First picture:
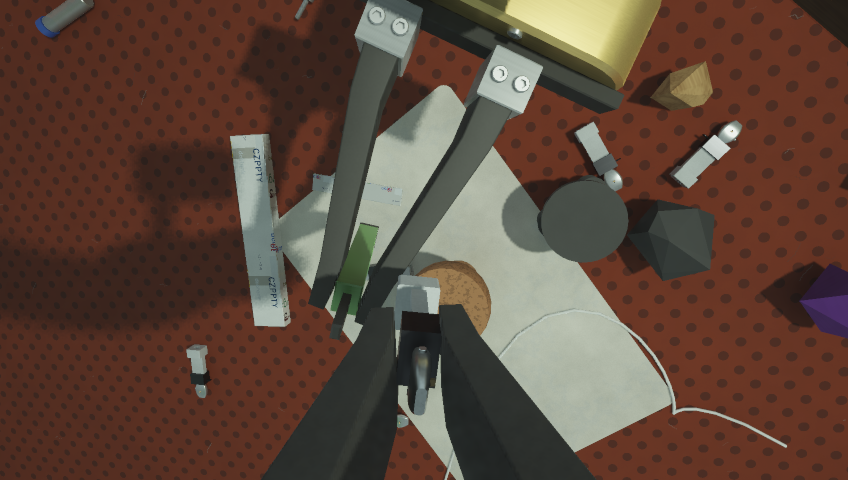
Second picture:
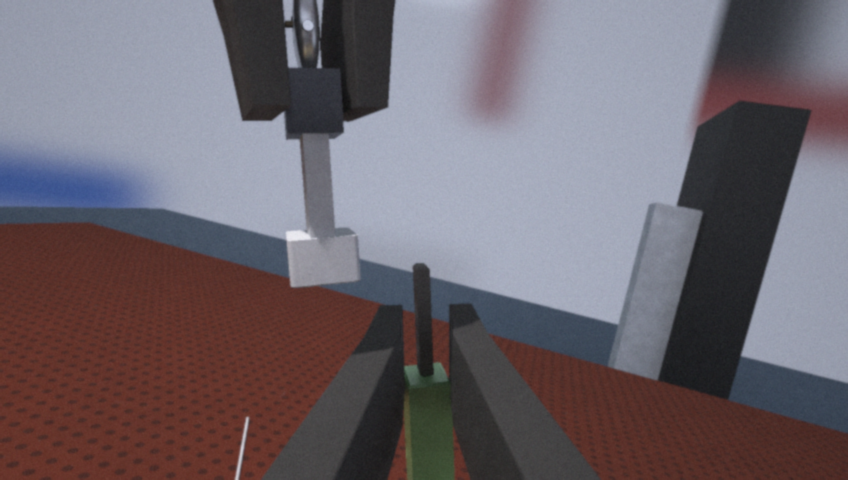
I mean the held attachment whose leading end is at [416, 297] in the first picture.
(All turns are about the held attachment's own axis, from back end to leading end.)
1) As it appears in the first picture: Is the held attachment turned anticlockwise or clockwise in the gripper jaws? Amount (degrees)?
9 degrees clockwise
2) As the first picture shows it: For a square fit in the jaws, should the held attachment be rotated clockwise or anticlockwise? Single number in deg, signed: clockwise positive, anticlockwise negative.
-9
